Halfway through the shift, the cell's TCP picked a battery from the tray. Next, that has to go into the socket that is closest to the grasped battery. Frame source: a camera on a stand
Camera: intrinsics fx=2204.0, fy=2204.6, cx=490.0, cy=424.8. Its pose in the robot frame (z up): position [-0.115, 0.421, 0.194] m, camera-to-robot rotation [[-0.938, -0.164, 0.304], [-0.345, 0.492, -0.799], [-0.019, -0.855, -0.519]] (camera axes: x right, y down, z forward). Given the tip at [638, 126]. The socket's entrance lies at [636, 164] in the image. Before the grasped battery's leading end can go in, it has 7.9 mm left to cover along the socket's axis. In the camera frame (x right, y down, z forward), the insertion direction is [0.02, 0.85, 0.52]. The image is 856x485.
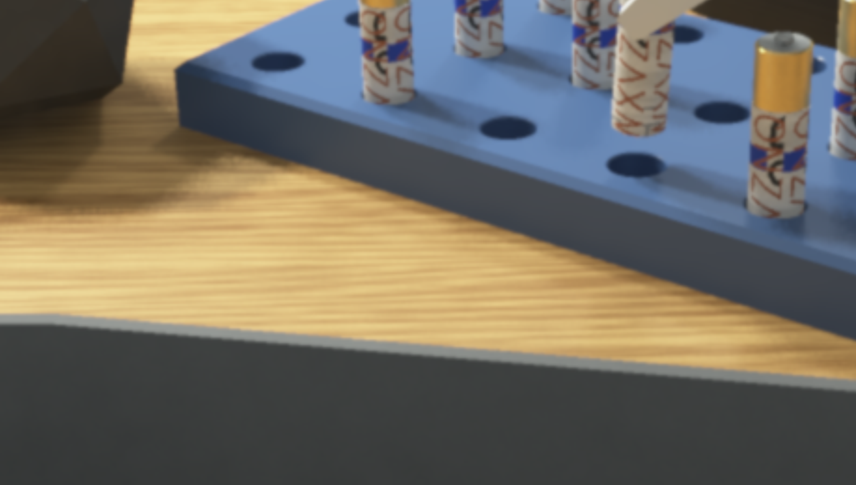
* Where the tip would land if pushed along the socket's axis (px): [637, 164]

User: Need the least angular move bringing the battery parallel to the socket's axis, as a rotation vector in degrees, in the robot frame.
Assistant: [0, 3, 0]
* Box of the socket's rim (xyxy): [607, 152, 666, 177]

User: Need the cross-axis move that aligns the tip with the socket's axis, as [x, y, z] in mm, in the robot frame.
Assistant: [0.1, 0.1, 0.0]

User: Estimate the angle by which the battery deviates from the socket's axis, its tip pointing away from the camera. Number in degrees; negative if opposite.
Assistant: 1

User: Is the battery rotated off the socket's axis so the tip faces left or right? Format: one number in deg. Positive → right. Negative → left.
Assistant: -3
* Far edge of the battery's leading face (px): [638, 116]
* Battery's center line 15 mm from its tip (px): [644, 53]

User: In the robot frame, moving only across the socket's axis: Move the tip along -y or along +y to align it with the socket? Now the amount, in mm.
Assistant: +y, 0.1 mm
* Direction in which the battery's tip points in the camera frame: [-0.04, 0.85, 0.53]
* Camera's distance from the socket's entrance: 43.1 cm
